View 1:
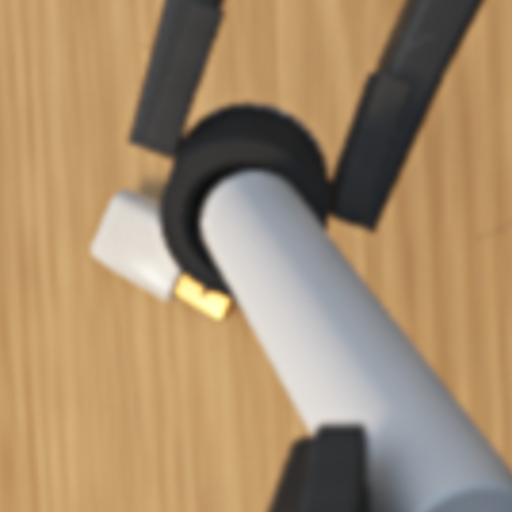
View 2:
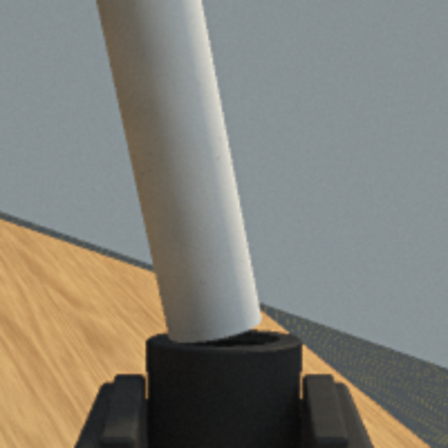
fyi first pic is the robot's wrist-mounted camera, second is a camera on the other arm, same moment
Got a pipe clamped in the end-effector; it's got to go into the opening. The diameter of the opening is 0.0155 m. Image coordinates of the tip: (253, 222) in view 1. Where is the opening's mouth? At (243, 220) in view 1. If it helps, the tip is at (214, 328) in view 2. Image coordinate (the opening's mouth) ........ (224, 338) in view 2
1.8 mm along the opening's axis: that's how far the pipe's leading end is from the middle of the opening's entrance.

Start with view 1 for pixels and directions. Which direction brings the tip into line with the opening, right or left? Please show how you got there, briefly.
Tip at (253, 222), opening at (243, 220)
Gap along the axis ≈ 1.8 mm
Pushed straight in, it lands at (254, 218)
Its miss has a component of 10.7 px right
Scale that way ≈ 6.71 px/mm
Offset = 10.7 / 6.71 = 1.6 mm
Final answer: Left

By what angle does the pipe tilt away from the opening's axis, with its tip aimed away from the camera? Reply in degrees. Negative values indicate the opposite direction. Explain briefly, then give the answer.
Tip at (253, 222)
50 mm back along its center line: (321, 325)
If it were straight, that would be at (235, 338)
The difference has a component of 24.6 px towards the camera
At about 7.55 px/mm, that's 24.6 / 7.55 = 3.3 mm
Its tail end leans asin(3.3 / 50) = 4° that way, so its tip points away from the camera
Final answer: +4

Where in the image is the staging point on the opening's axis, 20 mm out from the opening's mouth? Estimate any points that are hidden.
(236, 262)

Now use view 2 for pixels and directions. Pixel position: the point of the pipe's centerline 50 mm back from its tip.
(149, 4)

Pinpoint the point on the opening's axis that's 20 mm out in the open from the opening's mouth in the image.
(224, 213)

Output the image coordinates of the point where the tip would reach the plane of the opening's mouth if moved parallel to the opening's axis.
(214, 339)

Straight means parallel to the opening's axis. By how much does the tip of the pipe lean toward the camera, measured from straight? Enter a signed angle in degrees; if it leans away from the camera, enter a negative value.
-6°
